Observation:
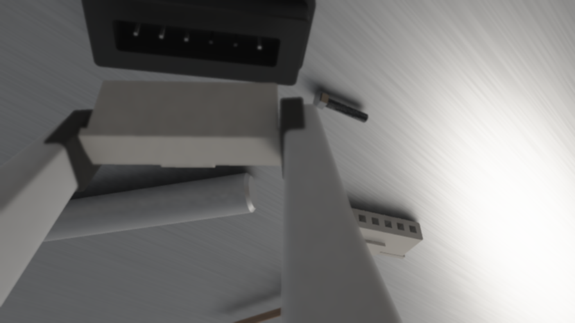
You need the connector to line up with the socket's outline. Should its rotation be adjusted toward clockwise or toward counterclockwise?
It should be adjusted toward clockwise.

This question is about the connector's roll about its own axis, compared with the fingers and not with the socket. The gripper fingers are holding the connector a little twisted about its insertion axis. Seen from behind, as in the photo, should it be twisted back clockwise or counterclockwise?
Counterclockwise

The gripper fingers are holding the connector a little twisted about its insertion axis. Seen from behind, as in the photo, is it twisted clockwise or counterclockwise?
Clockwise

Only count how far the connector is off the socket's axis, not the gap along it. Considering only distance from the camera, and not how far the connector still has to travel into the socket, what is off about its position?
It is too far from the camera

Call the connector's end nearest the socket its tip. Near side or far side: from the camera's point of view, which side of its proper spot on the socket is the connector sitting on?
Far side
